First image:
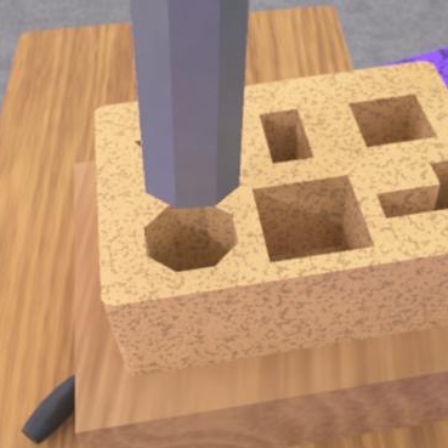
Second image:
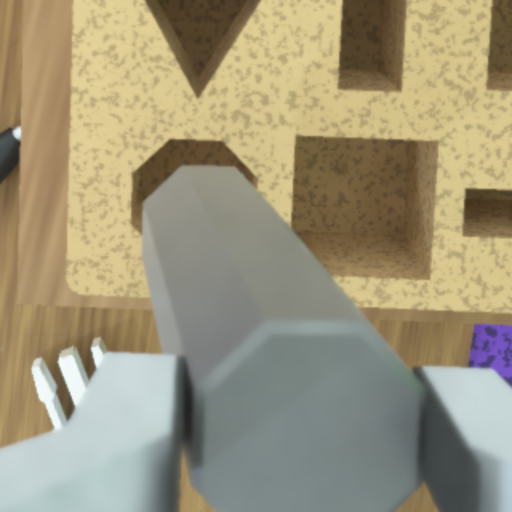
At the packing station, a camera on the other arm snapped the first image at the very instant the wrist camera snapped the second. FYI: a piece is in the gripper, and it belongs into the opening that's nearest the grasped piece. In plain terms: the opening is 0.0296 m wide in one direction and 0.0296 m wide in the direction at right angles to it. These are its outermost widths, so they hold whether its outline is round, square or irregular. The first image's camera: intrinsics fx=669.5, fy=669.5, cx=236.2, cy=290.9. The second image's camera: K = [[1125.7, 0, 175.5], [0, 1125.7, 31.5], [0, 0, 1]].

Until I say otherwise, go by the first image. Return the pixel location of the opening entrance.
(190, 234)

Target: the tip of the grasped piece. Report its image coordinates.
(190, 180)

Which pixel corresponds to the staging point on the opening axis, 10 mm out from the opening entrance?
(187, 213)

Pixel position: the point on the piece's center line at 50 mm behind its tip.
(188, 16)

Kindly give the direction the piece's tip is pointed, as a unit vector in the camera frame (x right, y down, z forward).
[-0.04, 0.67, 0.74]

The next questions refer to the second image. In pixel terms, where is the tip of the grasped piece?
(205, 228)

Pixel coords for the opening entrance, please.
(194, 201)

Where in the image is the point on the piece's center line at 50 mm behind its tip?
(237, 292)

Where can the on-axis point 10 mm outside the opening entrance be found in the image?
(193, 212)

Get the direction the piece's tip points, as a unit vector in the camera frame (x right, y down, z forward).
[-0.08, -0.04, 1.00]

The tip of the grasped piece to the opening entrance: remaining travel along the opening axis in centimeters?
2.32 cm

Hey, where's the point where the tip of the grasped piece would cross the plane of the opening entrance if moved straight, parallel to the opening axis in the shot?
(205, 200)

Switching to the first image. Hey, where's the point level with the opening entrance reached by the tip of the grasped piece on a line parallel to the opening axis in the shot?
(198, 233)

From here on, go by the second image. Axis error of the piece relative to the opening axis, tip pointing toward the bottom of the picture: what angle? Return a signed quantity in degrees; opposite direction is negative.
4

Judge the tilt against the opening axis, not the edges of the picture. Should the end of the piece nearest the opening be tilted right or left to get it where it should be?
right

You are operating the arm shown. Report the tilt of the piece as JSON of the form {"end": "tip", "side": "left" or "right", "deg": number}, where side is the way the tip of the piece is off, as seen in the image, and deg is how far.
{"end": "tip", "side": "left", "deg": 6}

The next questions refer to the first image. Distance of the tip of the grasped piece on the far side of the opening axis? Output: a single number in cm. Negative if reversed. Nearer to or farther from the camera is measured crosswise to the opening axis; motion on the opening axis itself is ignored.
0.03

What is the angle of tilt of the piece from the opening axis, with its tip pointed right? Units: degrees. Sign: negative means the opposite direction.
-6

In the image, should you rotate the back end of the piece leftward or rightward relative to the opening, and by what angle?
Leftward, 6°
